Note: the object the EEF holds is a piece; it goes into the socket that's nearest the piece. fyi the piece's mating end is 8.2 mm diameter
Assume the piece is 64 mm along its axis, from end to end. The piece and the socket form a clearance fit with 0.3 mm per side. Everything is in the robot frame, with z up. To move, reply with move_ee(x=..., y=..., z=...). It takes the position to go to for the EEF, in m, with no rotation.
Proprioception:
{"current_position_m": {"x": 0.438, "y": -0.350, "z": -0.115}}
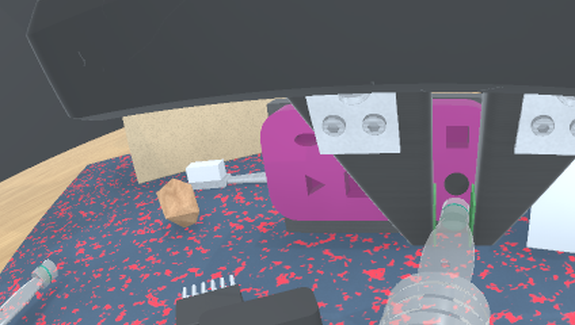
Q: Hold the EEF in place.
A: move_ee(x=0.438, y=-0.350, z=-0.115)
